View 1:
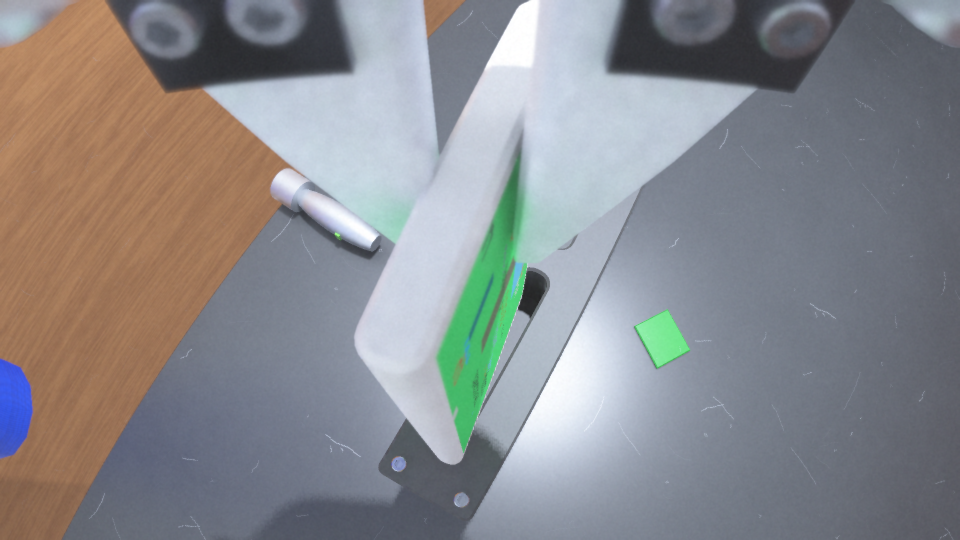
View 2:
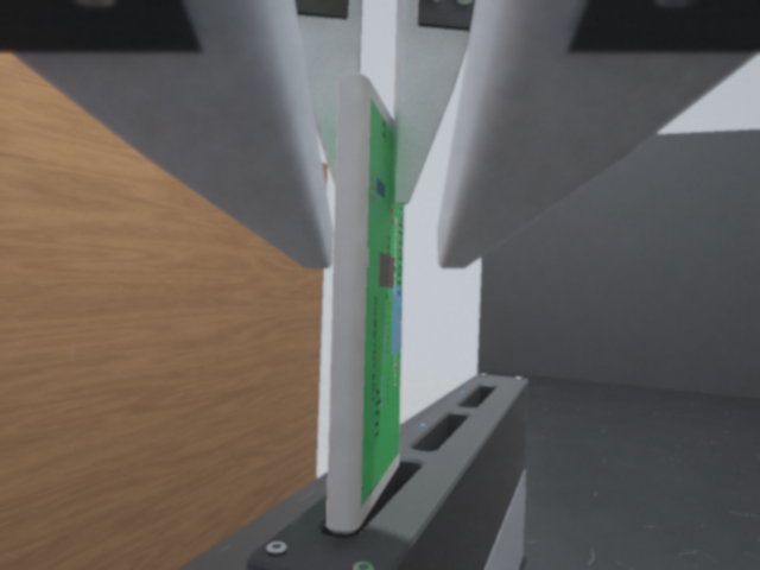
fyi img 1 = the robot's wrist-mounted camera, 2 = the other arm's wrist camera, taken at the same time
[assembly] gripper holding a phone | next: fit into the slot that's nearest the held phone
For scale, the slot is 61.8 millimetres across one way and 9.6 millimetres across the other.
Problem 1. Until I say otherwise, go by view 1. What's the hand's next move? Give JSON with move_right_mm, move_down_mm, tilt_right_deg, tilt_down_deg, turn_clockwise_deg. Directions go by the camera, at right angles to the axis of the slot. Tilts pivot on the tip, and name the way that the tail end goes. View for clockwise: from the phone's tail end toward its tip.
{"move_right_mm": 3.8, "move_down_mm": -6.0, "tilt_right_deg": 0, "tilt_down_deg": 3, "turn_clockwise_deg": 9}
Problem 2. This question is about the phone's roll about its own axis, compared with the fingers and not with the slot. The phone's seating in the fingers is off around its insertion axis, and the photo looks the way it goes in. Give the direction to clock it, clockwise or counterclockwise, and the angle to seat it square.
counterclockwise, 20°
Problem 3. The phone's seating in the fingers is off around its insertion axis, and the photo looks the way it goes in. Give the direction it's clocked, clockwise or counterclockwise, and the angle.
clockwise, 20°
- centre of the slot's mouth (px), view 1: (493, 353)
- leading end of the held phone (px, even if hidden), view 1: (481, 370)
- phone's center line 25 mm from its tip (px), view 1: (481, 346)
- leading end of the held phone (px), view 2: (368, 492)
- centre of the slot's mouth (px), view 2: (378, 490)
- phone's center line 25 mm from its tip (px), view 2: (370, 403)
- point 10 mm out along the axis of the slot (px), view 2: (380, 456)
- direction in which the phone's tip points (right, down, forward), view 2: [-0.02, 1.00, -0.04]
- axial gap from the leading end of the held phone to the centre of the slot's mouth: 2 mm
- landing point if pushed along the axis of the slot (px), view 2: (368, 499)
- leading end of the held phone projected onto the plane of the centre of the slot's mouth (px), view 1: (481, 371)
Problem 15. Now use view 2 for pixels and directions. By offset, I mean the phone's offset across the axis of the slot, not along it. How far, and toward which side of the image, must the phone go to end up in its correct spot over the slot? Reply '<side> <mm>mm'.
right 3mm
